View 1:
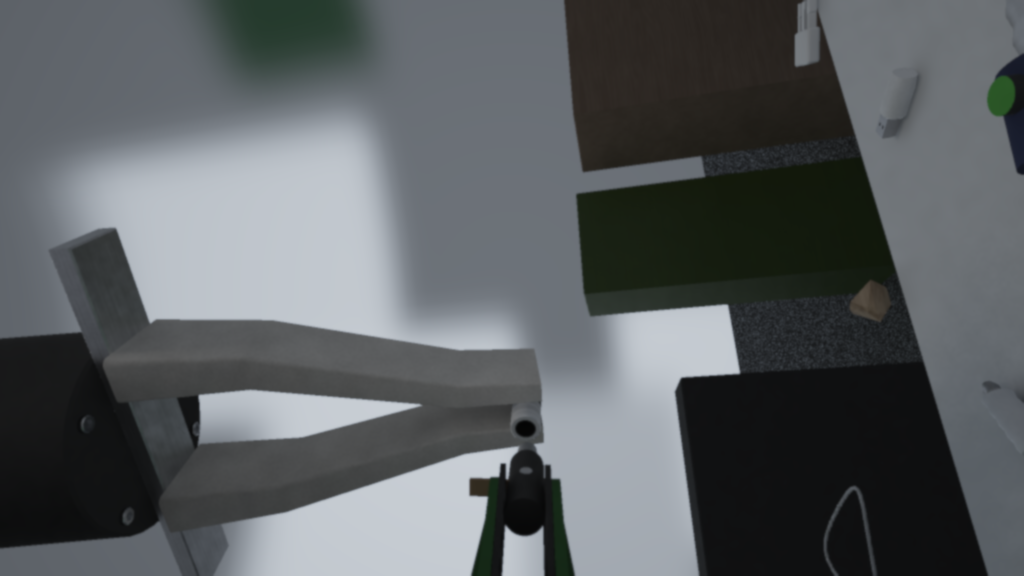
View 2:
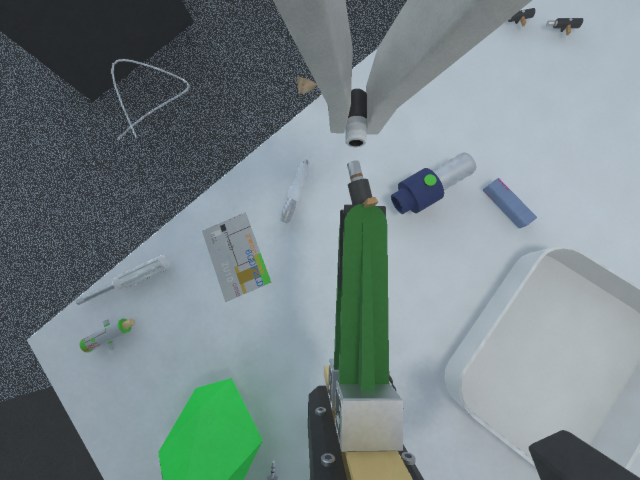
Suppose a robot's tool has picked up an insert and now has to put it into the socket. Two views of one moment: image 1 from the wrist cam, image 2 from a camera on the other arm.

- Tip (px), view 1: (527, 450)
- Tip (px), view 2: (353, 162)
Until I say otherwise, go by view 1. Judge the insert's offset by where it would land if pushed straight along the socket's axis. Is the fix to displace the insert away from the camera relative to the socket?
No
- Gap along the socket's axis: 8.9 mm
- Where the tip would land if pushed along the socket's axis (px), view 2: (353, 143)
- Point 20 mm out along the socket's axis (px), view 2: (355, 186)
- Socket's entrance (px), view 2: (356, 143)
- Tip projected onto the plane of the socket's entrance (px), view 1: (528, 431)
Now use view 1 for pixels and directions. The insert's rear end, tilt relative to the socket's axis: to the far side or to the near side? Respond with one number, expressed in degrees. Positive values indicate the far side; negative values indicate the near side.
-14
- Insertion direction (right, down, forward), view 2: [0.03, -0.99, 0.11]
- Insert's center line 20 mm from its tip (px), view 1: (525, 485)
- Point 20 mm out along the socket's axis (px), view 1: (523, 474)
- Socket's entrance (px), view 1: (525, 428)
